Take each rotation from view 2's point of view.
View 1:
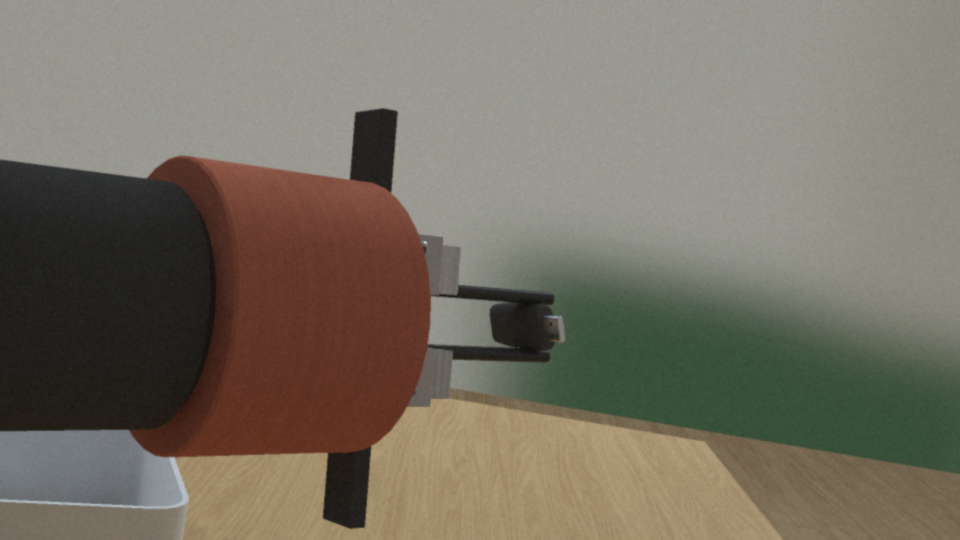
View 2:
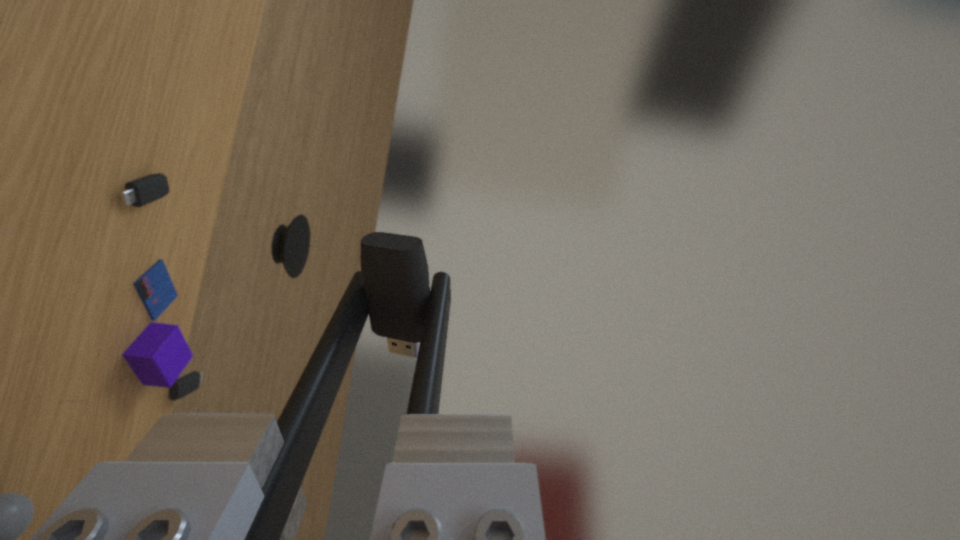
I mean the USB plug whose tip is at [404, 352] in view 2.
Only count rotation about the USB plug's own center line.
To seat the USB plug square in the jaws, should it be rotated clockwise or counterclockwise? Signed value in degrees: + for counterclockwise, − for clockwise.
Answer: +16
